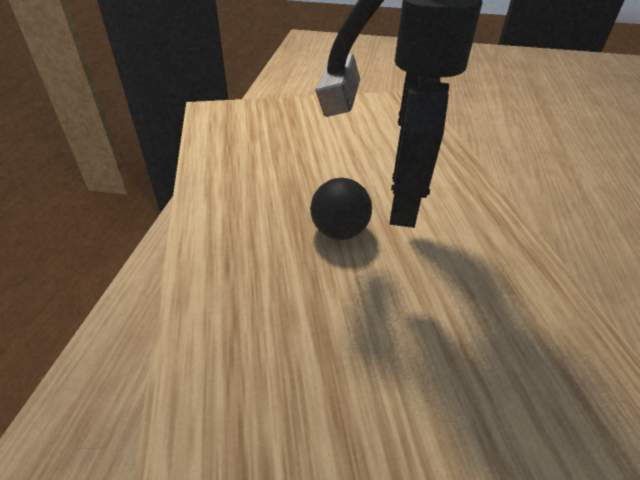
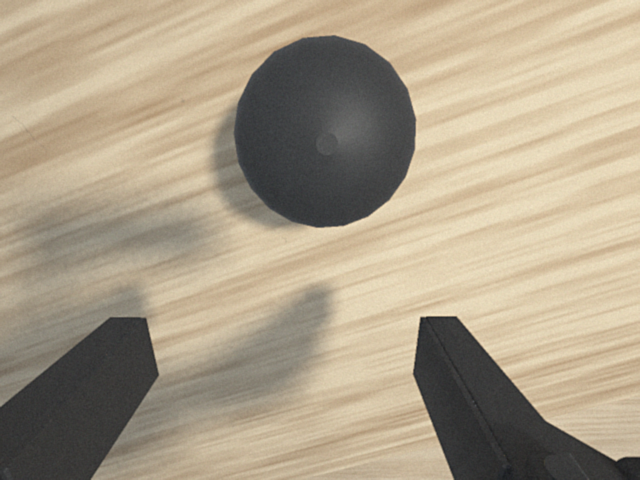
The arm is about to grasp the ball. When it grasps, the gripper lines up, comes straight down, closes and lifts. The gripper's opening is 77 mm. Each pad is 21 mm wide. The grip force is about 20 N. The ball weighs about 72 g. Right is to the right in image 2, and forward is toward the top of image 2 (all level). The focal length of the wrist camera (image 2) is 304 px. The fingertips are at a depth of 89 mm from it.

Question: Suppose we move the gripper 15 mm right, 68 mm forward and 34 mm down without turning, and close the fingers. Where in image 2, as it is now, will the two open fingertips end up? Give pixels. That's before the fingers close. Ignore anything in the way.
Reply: [214, 103] and [451, 103]

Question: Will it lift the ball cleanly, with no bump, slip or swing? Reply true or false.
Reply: true
